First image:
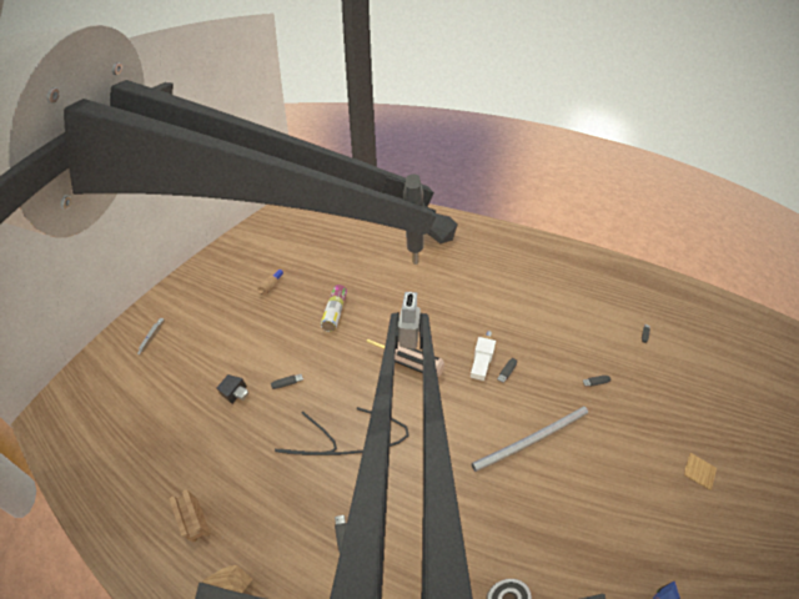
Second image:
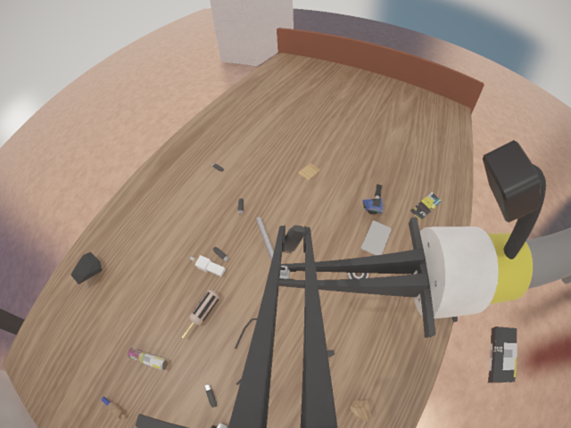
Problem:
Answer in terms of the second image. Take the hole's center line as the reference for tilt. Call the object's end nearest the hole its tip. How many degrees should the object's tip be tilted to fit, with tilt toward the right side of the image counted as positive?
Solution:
14°
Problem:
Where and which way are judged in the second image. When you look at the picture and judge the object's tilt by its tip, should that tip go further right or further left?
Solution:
The tip should go further right.
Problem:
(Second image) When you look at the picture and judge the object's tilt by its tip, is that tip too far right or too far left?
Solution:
The tip is too far left.
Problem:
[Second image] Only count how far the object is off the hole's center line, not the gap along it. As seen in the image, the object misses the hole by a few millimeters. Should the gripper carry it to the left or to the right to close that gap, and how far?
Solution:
To the left, 6 mm
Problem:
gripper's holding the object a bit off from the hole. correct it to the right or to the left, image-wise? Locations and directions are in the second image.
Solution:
to the left
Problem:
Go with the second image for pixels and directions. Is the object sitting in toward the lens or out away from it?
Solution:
out
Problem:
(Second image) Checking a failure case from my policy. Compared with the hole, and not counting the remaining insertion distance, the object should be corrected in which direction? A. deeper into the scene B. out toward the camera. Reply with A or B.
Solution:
B
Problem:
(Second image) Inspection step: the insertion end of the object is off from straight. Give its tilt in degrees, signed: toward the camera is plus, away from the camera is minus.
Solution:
-5°
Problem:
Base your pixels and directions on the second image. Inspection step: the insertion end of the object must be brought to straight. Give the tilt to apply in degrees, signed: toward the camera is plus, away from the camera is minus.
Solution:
5°
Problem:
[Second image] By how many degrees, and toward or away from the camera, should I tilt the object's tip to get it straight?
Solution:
5 degrees, toward the camera.
